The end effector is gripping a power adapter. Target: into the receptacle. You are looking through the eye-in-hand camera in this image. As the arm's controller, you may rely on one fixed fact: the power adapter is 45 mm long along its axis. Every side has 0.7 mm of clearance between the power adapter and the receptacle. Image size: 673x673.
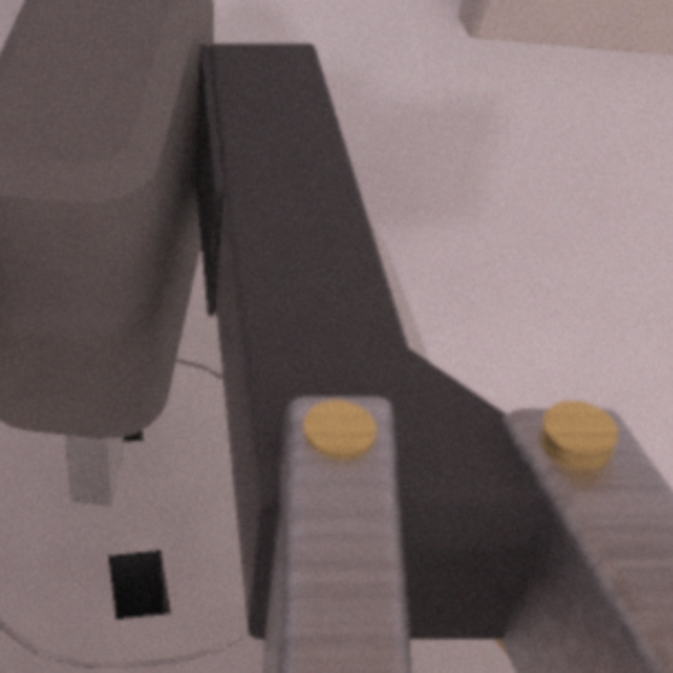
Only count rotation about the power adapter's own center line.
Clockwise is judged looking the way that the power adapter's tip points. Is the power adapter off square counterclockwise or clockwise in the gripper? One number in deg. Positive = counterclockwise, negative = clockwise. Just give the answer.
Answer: -11
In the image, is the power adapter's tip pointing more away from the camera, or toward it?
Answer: Away
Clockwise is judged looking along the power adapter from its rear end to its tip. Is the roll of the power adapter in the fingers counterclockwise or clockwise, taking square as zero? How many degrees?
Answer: Clockwise, 11 degrees
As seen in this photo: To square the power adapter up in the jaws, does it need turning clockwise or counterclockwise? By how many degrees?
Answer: Counterclockwise, 11 degrees
